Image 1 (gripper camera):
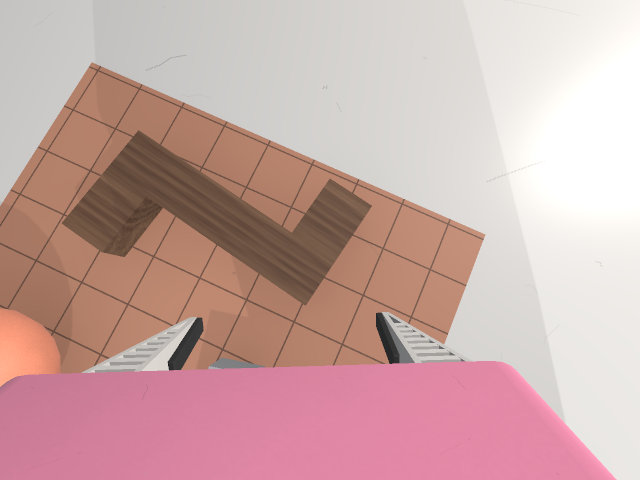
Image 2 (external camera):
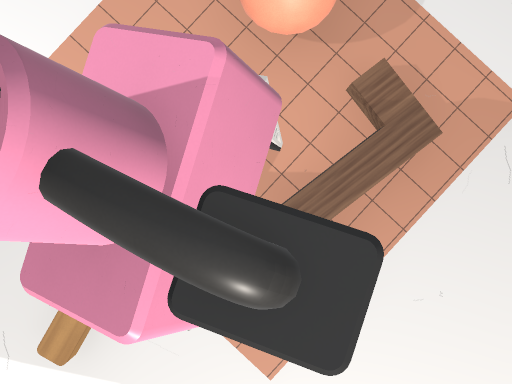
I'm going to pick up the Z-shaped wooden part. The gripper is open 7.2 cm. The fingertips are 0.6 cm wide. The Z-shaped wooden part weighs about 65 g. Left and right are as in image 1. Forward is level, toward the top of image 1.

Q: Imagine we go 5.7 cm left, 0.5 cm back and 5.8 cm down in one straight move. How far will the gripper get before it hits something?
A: About 6.4 cm
